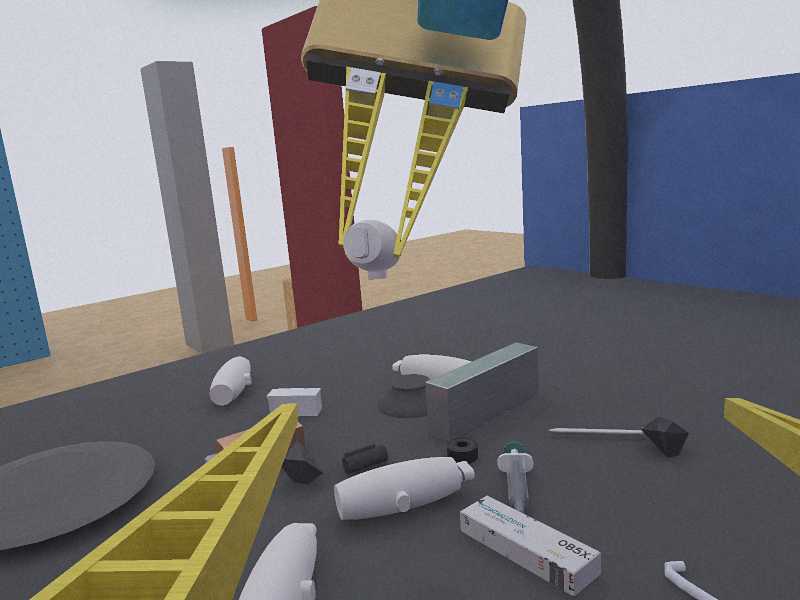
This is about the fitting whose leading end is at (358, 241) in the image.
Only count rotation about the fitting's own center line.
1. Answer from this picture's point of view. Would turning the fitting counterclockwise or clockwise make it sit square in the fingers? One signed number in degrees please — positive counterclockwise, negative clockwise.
-13
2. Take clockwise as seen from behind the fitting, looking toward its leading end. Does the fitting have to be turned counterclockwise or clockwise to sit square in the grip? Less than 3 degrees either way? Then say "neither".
counterclockwise
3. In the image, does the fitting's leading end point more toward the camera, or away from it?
toward
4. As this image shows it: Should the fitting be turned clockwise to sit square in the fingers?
yes
